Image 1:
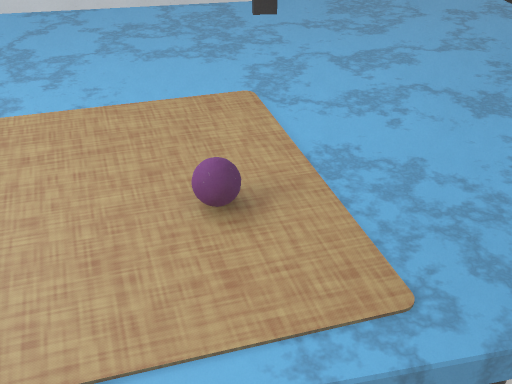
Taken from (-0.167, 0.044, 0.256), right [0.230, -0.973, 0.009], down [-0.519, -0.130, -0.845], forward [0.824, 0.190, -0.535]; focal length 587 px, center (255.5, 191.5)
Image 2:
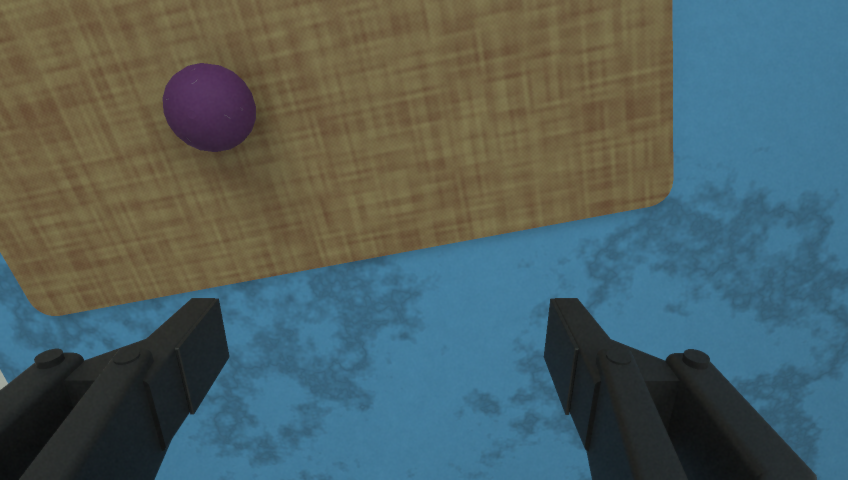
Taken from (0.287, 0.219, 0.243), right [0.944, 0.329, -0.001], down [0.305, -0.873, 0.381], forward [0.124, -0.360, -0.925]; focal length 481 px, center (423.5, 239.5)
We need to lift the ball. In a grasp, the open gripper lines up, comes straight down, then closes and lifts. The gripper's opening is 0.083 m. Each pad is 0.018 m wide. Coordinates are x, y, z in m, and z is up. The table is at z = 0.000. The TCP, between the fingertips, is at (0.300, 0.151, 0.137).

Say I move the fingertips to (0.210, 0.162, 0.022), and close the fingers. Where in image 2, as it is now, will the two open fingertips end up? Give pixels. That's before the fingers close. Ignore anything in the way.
(127, 110) and (313, 110)

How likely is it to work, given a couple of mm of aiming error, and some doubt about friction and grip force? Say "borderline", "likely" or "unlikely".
likely

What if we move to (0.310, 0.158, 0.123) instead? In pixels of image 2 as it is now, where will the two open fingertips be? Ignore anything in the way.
(283, 291) and (579, 291)

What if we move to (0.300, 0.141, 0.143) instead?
(208, 373) and (535, 373)

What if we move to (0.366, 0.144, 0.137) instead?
(456, 416) and (752, 416)

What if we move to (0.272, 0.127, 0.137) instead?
(105, 370) and (414, 371)

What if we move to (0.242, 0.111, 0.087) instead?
(101, 297) and (326, 297)

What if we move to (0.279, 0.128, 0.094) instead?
(200, 297) and (436, 297)

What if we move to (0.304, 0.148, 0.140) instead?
(231, 350) and (557, 350)

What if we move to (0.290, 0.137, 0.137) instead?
(176, 361) and (488, 361)
